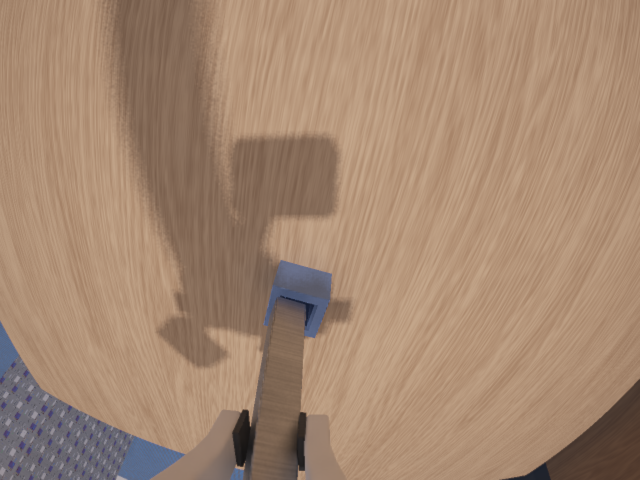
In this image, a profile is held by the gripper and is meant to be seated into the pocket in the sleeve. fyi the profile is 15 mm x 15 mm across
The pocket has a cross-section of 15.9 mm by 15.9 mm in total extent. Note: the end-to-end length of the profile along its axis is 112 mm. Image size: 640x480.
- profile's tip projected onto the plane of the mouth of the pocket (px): (287, 310)
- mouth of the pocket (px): (294, 313)

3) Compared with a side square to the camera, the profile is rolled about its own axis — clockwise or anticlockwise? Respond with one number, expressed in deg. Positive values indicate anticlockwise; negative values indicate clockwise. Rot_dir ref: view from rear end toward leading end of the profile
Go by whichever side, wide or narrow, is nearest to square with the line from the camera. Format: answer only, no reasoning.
-12

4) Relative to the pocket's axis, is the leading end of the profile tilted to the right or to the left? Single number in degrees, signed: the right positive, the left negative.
-4
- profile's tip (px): (287, 311)
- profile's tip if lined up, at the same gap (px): (294, 315)

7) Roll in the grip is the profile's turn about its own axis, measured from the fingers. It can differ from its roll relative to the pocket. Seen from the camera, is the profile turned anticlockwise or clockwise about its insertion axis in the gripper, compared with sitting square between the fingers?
Clockwise
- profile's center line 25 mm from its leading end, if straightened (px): (279, 348)
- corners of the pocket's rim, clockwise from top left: (282, 298), (314, 306), (306, 328), (276, 320)

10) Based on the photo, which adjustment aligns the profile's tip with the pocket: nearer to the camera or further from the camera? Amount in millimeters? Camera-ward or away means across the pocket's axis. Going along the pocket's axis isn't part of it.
1.4 mm further

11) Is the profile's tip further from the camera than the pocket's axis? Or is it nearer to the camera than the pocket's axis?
nearer
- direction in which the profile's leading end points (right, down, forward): [0.00, -0.48, 0.88]

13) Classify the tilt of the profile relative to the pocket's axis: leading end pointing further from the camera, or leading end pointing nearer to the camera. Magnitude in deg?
1 deg further
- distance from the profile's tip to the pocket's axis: 4.1 mm
